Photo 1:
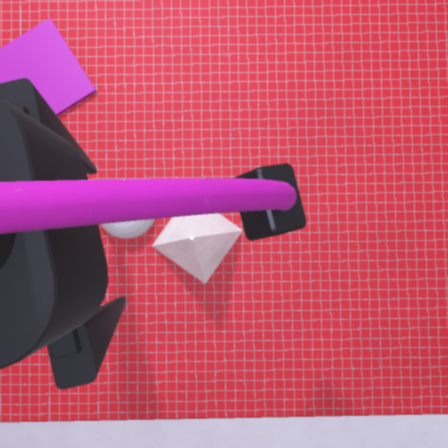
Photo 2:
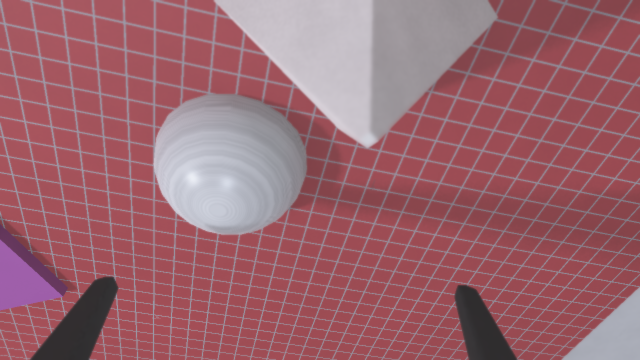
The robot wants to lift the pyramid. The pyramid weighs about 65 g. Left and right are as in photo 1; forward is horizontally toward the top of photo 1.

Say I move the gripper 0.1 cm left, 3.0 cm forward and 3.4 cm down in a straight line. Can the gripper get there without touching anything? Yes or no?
Yes
